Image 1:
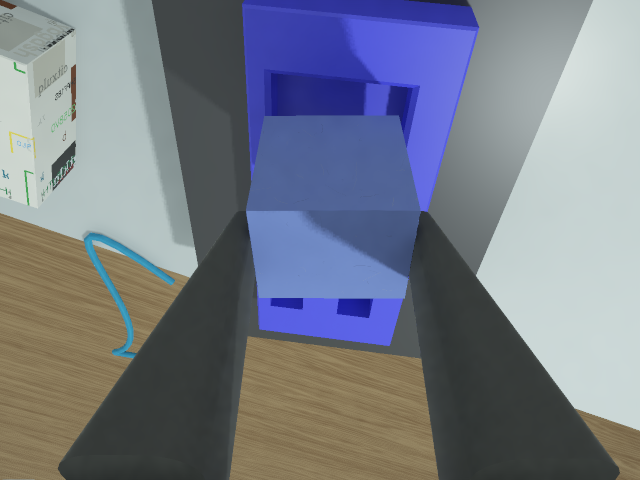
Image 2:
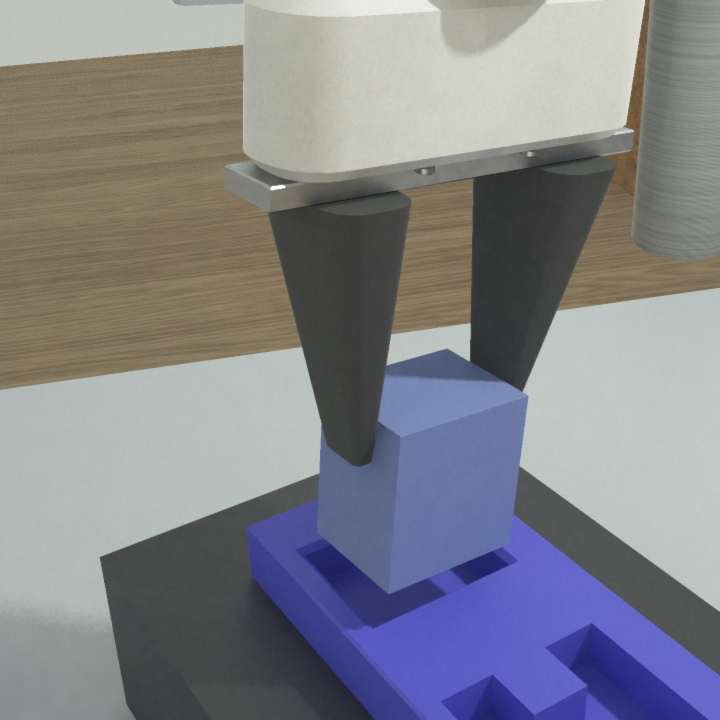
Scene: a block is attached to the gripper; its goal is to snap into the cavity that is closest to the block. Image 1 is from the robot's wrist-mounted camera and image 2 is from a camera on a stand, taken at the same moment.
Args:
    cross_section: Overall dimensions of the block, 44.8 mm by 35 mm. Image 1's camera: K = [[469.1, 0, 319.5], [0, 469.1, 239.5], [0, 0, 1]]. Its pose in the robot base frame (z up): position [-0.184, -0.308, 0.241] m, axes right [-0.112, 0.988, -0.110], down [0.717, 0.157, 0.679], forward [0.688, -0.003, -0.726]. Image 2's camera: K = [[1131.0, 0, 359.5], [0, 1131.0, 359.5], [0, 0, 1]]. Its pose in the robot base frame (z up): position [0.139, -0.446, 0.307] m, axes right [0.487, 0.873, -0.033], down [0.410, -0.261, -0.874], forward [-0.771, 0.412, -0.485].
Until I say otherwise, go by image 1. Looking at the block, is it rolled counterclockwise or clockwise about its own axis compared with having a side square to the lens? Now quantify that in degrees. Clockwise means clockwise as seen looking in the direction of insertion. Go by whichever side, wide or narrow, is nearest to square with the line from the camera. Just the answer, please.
1° clockwise
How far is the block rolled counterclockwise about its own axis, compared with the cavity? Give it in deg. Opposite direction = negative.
4
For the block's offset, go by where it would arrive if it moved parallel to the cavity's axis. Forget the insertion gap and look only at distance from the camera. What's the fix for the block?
Move it toward the camera.
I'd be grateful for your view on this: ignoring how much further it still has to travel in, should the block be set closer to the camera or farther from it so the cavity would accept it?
closer
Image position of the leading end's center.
(331,159)
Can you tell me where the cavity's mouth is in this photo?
(336,133)
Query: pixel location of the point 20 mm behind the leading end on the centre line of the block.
(331,194)
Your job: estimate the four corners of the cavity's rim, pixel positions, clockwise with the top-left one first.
(269,75), (413,90), (393,183), (271,170)
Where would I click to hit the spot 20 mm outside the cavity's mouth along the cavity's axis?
(331,164)
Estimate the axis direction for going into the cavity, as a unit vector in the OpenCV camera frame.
[0.11, -0.68, 0.73]
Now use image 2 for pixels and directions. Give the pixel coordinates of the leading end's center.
(412,538)
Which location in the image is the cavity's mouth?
(405,555)
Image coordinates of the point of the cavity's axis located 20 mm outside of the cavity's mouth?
(404,501)
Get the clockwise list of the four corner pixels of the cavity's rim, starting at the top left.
(303,550), (433,496), (509,560), (372,623)
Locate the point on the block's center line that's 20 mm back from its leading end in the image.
(417,480)
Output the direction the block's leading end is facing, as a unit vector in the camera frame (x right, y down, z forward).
[-0.05, 0.90, 0.43]
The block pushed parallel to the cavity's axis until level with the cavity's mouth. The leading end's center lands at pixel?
(413,564)
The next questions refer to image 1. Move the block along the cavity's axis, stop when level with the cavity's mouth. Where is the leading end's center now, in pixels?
(333,145)
